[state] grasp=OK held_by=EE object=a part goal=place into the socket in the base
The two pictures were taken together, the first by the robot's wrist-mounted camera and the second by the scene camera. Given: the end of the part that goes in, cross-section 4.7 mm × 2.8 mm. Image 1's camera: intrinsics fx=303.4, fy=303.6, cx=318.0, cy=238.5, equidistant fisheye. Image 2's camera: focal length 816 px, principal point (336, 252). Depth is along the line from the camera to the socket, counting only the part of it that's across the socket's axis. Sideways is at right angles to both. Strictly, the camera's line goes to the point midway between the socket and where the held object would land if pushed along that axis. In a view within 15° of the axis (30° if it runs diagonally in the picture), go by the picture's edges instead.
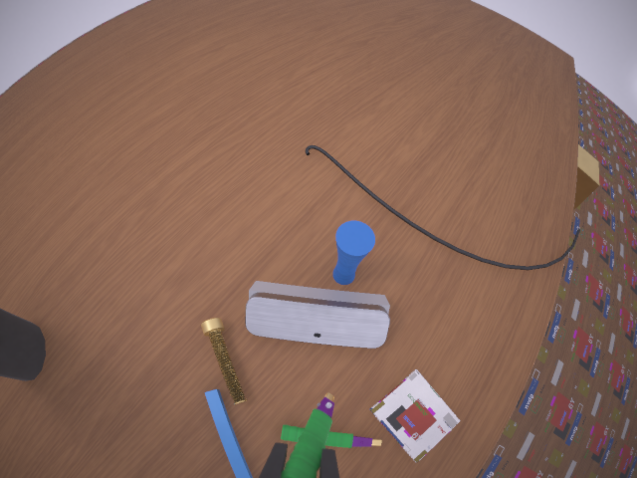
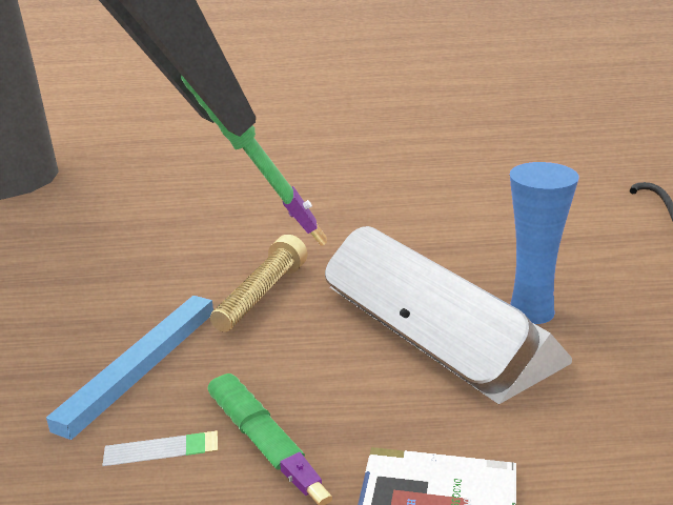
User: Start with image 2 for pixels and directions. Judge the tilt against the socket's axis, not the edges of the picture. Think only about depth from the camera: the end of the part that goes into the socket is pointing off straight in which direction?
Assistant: Toward the camera
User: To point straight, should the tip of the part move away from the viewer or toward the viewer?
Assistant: away
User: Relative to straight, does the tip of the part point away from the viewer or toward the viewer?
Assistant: toward
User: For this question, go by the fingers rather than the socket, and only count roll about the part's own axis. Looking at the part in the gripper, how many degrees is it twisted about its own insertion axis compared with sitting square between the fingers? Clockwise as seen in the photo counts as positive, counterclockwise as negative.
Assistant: 29°
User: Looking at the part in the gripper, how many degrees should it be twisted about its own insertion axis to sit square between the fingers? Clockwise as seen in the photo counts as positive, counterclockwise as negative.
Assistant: -29°
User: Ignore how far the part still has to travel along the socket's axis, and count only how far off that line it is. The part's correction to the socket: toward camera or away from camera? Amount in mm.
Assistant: Away from camera, 8.4 mm.
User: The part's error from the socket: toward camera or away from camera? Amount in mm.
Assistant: Toward camera, 8.4 mm.
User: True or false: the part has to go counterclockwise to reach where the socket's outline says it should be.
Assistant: True.
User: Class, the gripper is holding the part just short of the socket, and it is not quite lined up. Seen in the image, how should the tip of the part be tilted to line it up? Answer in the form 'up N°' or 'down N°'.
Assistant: up 9°
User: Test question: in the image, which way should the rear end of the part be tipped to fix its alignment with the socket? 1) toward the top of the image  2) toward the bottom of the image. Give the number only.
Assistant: 2
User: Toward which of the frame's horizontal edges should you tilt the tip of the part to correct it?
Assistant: Toward the top edge
